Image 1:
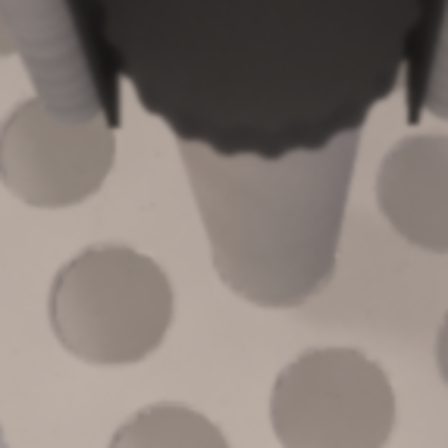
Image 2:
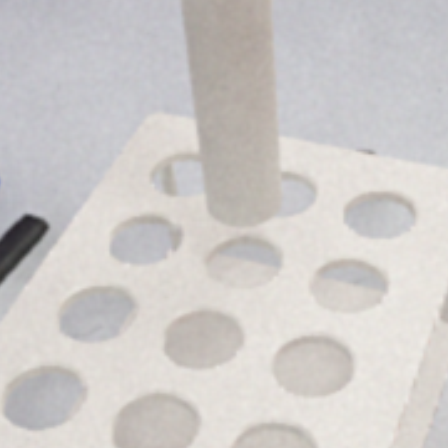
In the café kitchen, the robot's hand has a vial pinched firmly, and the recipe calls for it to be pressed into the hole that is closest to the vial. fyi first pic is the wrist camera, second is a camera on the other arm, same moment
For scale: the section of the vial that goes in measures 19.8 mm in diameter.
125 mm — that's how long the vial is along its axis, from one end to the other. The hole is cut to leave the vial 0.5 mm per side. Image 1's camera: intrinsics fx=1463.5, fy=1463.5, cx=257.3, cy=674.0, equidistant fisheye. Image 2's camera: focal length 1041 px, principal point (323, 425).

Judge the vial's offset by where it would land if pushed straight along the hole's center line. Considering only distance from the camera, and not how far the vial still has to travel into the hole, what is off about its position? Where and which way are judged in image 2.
It is too far from the camera

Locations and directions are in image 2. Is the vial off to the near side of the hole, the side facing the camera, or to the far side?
far

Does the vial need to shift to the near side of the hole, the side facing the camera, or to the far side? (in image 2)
near

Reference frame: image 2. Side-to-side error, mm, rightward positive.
2 mm

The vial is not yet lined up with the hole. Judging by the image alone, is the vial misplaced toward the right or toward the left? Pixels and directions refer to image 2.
Toward the right
